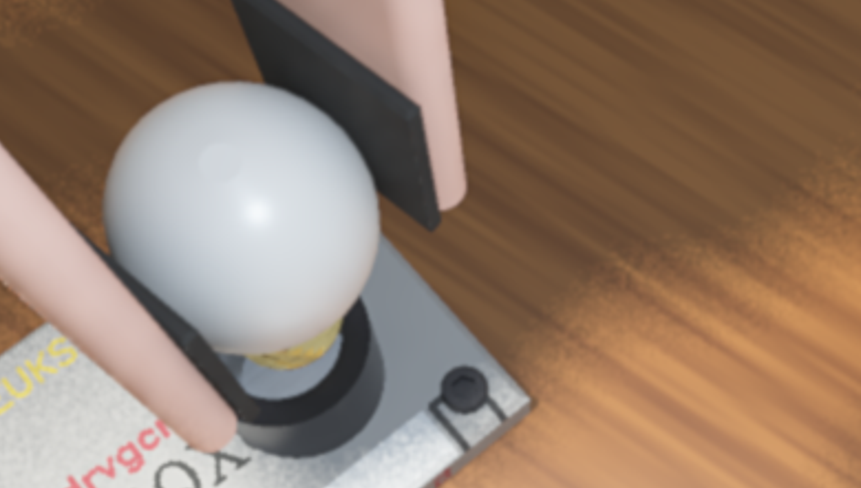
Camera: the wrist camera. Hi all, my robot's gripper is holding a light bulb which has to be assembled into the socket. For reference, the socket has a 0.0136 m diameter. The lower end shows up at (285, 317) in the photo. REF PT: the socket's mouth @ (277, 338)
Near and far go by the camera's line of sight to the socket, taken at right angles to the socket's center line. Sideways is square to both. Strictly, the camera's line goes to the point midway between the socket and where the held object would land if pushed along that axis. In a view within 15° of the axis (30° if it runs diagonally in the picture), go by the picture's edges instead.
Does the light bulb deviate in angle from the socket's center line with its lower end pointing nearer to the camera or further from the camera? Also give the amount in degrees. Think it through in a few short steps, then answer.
If it were straight, the light bulb would be seen about 25° from end-on
It's seen about 19° from end-on
Its upper end leans 25 - 19 = 6° nearer to the camera, so its lower end points further from the camera
So: 6° further
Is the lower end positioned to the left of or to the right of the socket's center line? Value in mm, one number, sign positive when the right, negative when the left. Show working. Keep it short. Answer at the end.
Lower end at (285, 317), socket at (277, 338)
Gap along the axis ≈ 3.5 mm
Pushed straight in, it lands at (292, 329)
Its miss has a component of 16.8 px to the right
Scale that way ≈ 9.44 px/mm
Offset = 16.8 / 9.44 = 1.8 mm
So: 1.8
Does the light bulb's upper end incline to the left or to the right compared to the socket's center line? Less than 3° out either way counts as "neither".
neither
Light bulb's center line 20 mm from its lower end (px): (255, 246)
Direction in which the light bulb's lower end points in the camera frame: [-0.09, 0.21, 0.97]
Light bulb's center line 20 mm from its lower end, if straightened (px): (237, 230)
